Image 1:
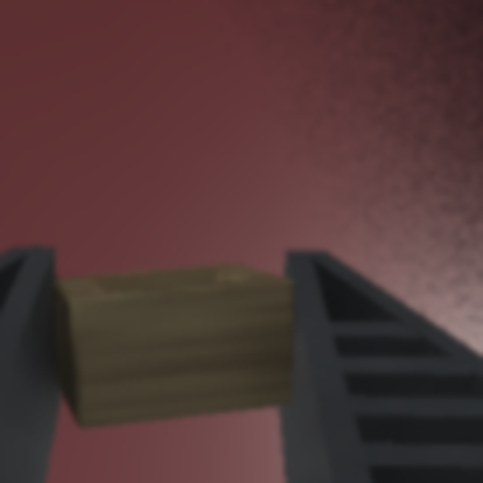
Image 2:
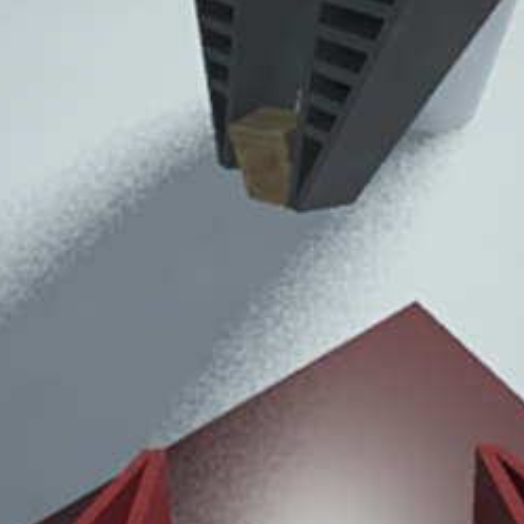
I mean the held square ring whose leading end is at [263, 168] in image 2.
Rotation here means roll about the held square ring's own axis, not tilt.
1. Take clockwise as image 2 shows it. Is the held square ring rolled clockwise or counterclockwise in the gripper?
Counterclockwise
